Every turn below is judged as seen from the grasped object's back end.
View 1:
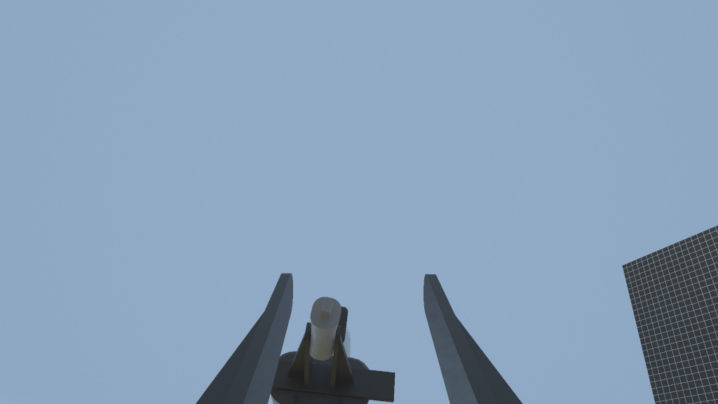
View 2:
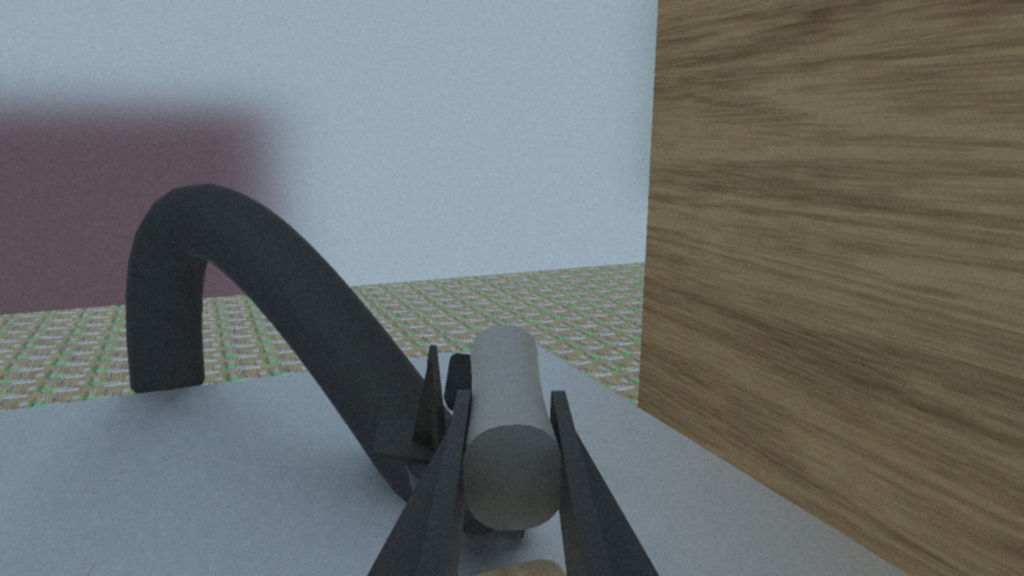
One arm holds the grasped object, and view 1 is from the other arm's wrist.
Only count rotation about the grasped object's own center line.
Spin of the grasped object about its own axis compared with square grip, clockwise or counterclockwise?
counterclockwise
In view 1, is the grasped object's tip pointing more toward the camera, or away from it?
toward
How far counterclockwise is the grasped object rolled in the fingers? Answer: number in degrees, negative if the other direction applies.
5.4
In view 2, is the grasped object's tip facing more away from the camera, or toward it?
away
